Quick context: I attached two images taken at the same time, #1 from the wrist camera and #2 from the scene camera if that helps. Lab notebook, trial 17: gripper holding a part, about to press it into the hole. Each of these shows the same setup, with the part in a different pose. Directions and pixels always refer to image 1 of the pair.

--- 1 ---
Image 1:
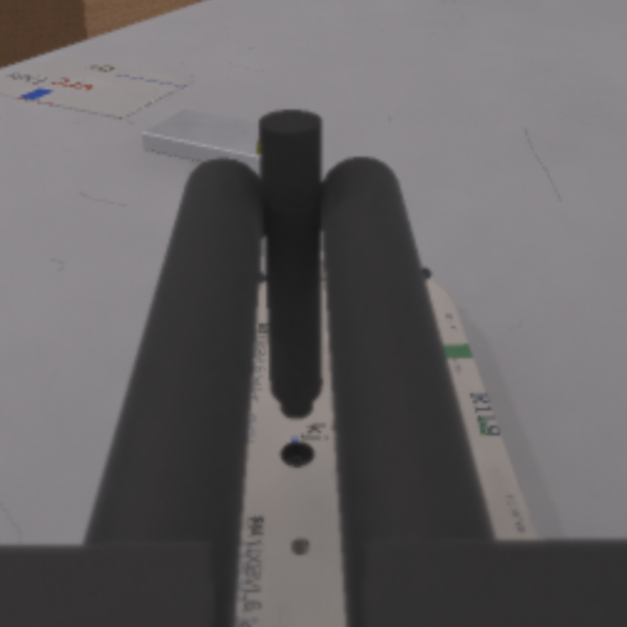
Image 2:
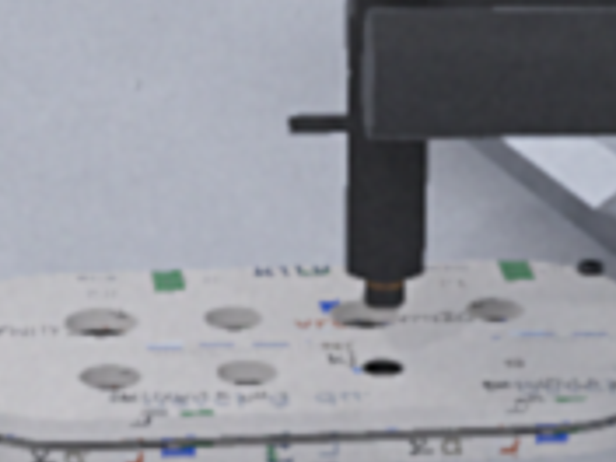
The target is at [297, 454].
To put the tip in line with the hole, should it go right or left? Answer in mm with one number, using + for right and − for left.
0.0

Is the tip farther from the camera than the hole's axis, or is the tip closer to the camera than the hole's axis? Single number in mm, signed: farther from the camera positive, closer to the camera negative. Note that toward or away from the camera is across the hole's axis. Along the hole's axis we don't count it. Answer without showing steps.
0.0

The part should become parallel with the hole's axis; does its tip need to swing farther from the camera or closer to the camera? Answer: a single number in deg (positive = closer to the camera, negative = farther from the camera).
0
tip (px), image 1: [296, 408]

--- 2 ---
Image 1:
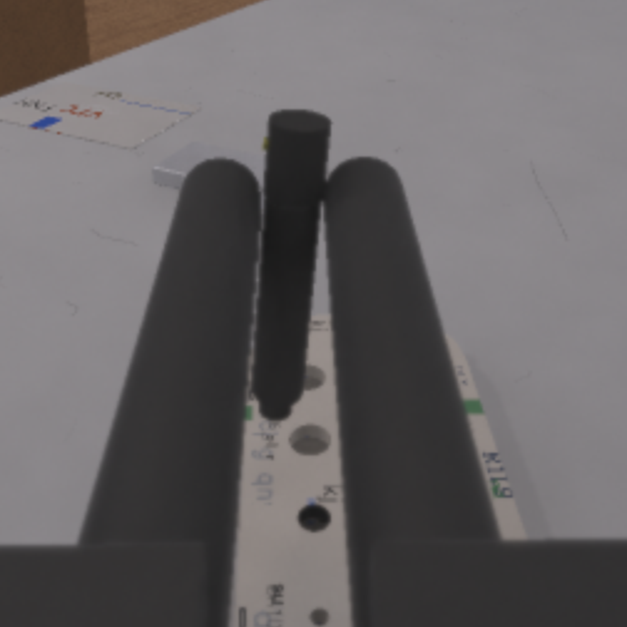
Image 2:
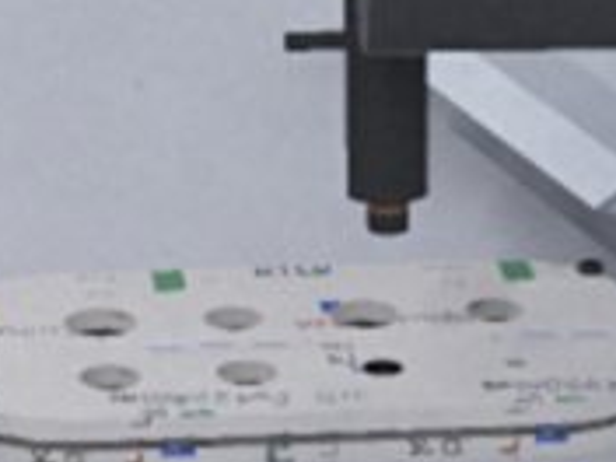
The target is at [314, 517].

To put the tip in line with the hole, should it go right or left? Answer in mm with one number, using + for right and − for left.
+7.1

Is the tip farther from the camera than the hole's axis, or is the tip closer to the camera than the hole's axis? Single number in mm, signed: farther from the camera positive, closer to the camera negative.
+0.6

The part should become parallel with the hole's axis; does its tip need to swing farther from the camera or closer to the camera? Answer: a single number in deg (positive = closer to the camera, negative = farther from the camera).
-1
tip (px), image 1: [275, 410]

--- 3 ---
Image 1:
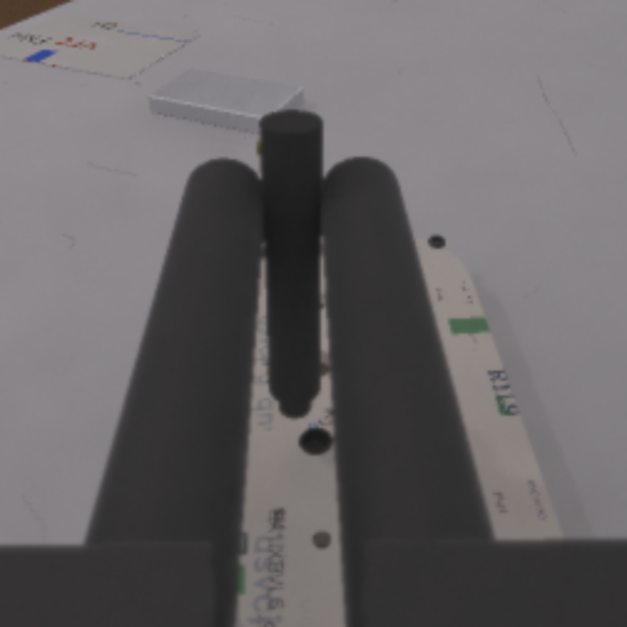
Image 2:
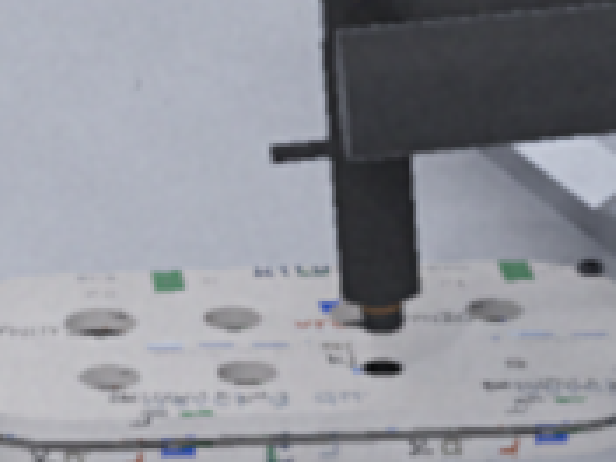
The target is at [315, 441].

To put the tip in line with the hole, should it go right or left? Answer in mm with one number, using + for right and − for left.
+3.5

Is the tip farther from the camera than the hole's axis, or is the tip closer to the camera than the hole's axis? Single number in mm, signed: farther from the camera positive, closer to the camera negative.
+0.6

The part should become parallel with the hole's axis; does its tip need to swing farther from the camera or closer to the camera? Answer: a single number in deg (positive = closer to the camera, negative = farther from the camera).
-5
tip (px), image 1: [295, 407]

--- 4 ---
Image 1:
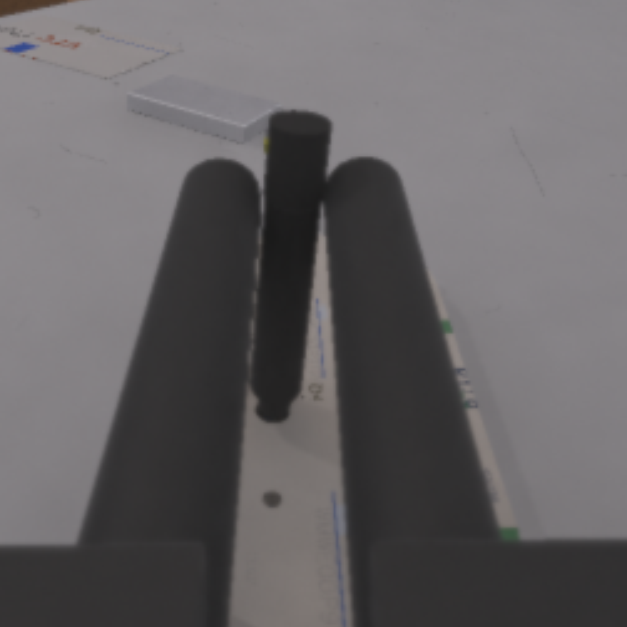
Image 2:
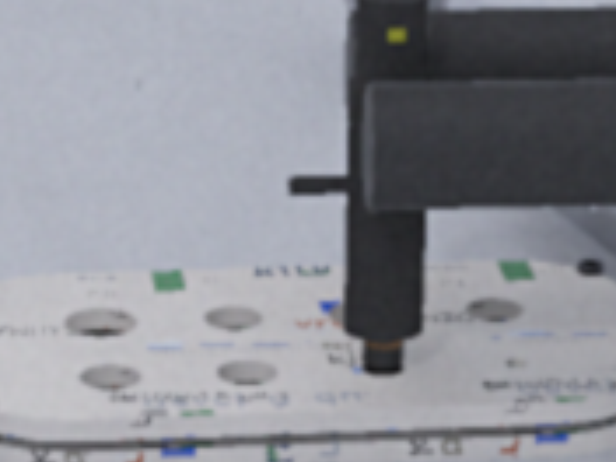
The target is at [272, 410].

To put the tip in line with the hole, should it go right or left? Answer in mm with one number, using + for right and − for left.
-0.1

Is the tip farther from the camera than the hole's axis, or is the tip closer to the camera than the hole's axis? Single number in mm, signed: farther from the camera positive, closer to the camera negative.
+0.1

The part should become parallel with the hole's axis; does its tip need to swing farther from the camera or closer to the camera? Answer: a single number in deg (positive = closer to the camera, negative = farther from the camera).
0
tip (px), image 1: [273, 406]

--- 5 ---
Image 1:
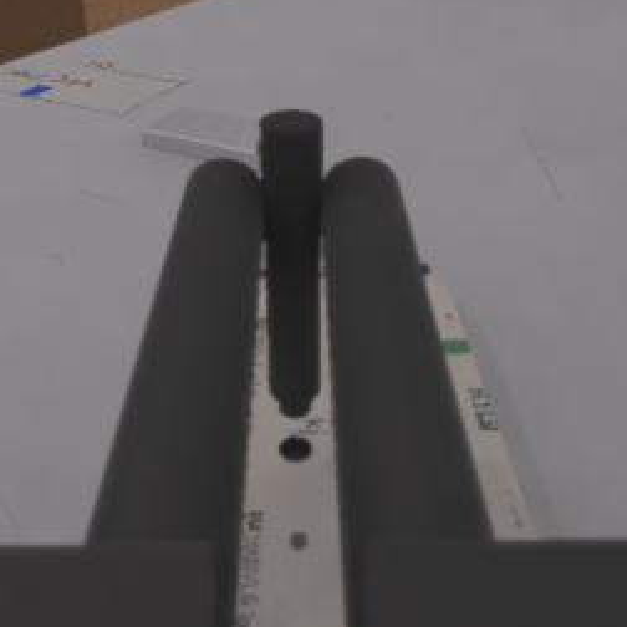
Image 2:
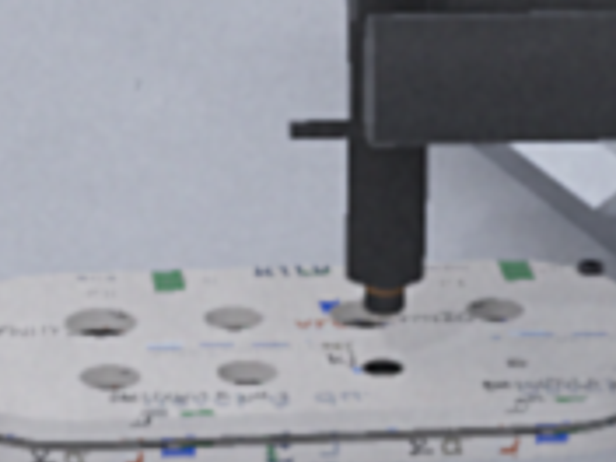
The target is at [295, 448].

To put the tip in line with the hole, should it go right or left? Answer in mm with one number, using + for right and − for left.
0.0

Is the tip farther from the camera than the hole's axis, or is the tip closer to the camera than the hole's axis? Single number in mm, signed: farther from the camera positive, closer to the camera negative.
0.0

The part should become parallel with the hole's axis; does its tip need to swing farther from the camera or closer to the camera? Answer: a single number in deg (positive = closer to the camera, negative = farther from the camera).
0
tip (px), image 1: [295, 407]
